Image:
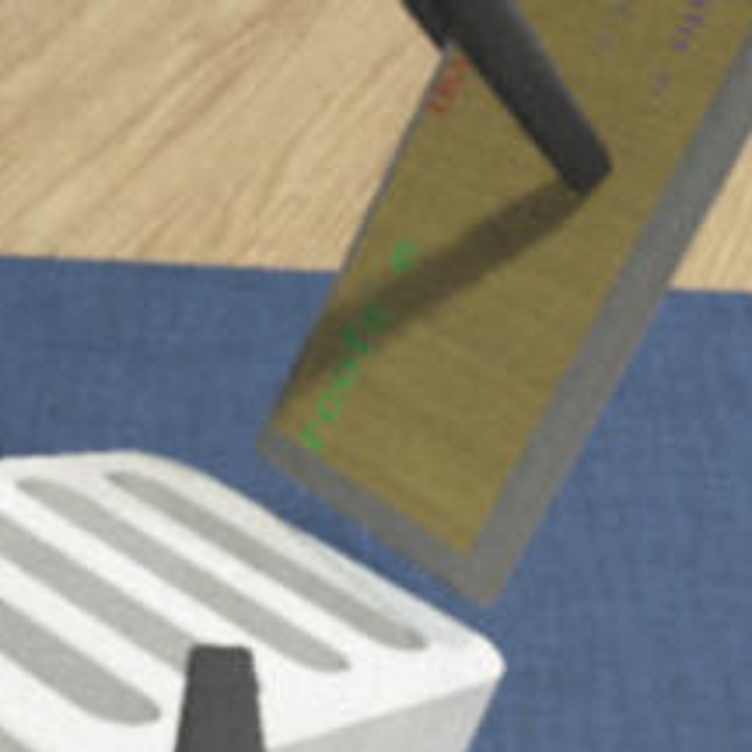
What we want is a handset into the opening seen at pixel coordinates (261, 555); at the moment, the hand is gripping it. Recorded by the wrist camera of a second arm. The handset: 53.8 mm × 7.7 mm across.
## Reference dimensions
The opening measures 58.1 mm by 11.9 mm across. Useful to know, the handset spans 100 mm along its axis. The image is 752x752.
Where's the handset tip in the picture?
(364, 524)
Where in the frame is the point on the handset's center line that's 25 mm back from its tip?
(445, 365)
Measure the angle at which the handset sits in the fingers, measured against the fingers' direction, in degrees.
68
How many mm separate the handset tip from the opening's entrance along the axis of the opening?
8.0 mm
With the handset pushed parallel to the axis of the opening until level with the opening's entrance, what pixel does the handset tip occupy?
(344, 573)
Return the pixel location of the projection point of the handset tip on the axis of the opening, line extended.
(279, 504)
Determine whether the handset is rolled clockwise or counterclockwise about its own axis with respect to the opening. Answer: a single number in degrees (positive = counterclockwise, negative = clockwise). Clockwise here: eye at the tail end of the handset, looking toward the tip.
-17
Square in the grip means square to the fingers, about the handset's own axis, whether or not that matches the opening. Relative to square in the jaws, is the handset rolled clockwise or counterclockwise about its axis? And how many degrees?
29° counterclockwise
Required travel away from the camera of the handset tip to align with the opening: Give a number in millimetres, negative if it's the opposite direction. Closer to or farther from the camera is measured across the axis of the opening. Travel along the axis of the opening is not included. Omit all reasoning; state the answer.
-5.7
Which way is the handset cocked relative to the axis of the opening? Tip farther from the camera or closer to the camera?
closer
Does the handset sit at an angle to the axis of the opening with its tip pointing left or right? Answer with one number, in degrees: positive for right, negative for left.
-6
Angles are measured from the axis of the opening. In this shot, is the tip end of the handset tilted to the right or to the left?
It's tilted to the left.
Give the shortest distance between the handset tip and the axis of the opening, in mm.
13.7
